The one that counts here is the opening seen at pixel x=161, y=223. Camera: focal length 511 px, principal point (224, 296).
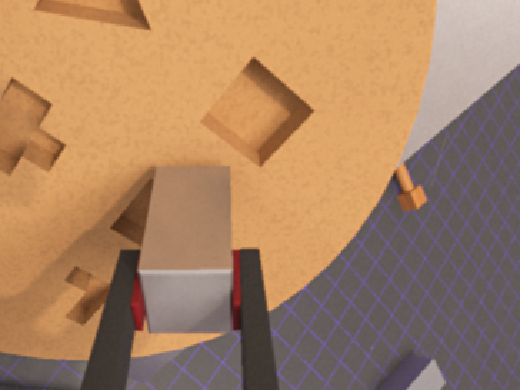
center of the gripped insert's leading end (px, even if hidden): (195, 196)
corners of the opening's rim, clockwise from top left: (150, 177), (213, 219), (170, 263), (109, 228)
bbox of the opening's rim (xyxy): [109, 177, 213, 263]
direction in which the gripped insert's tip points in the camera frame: [0.00, -0.70, 0.72]
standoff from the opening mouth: 4.4 mm
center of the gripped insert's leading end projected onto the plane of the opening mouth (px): (196, 189)

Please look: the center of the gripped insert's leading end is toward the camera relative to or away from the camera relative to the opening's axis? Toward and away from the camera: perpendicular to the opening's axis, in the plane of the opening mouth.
toward

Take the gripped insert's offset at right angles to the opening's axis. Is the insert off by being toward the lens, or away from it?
Toward the lens, 16.5 mm.

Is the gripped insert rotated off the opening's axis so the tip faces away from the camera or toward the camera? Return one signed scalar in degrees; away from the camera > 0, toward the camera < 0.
0

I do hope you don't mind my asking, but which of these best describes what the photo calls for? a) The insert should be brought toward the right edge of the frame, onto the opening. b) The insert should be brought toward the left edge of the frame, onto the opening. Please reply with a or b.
b

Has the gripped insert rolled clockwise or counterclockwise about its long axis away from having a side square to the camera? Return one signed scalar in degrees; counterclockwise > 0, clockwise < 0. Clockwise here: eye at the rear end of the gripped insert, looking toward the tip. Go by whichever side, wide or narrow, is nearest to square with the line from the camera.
6
